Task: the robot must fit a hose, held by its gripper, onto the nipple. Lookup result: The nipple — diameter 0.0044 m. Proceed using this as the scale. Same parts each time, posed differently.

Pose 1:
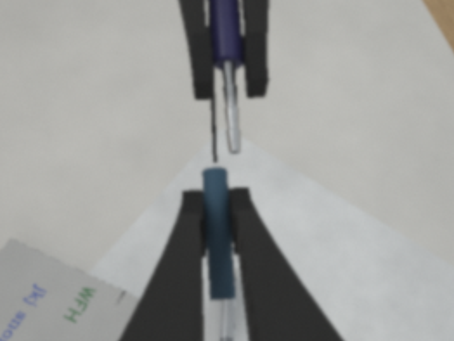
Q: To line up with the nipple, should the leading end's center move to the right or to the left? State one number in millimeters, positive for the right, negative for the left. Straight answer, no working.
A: 6
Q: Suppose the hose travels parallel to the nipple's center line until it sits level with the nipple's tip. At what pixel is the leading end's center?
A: (213, 157)

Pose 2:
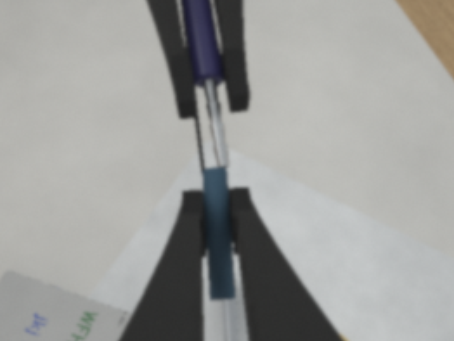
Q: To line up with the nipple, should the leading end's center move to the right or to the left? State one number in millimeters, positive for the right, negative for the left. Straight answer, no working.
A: 3
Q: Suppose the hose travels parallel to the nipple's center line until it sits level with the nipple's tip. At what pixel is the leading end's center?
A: (214, 168)

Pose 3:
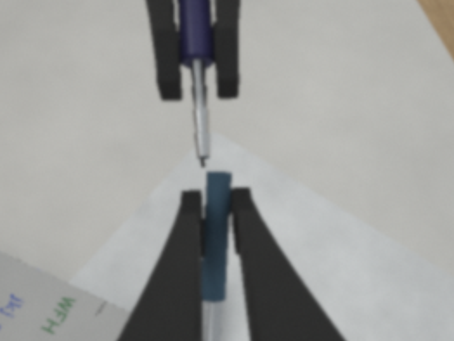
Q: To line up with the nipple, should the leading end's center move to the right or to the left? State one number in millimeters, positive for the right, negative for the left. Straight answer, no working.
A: -4
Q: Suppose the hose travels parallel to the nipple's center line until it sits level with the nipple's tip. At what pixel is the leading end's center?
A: (219, 167)

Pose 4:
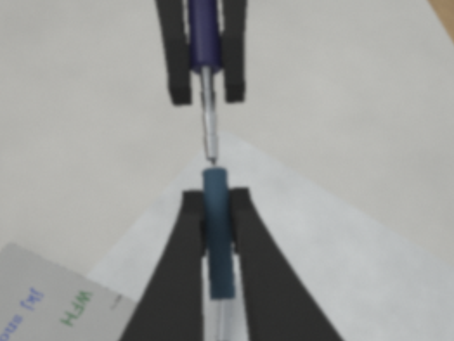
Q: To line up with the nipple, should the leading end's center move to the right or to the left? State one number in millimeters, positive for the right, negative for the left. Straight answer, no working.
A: 0
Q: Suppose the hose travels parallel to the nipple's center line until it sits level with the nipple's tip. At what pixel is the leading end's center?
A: (214, 163)

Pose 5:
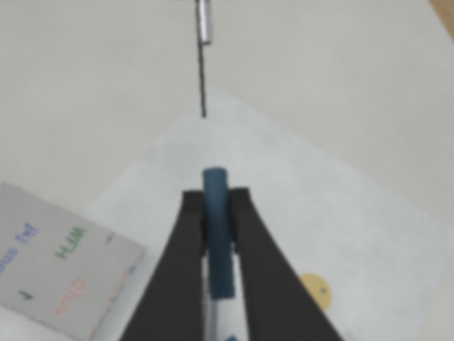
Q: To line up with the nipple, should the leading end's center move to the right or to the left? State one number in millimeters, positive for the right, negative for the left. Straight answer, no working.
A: 0
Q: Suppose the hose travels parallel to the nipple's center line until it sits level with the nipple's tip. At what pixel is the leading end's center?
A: (206, 43)

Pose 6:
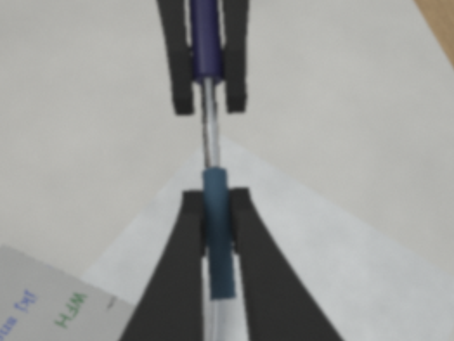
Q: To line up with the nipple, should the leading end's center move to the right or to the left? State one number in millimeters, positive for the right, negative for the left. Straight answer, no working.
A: 0
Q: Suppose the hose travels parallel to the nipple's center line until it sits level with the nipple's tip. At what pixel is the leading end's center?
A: (214, 167)

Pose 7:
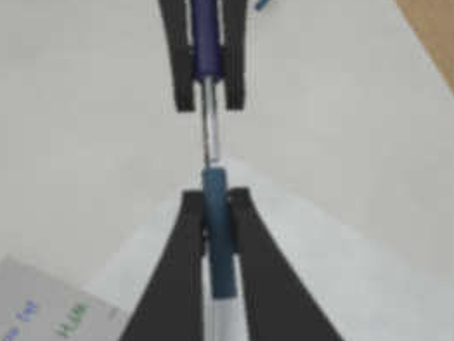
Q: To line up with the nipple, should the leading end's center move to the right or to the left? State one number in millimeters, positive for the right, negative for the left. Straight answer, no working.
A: 0
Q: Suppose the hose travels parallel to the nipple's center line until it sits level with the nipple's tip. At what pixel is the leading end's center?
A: (212, 155)

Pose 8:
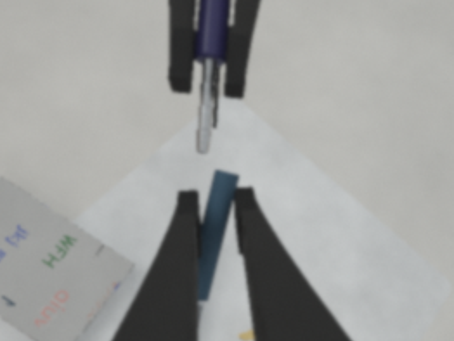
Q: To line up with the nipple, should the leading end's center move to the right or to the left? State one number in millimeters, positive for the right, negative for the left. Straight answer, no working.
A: -7
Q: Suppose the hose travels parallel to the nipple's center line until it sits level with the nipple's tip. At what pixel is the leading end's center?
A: (229, 154)
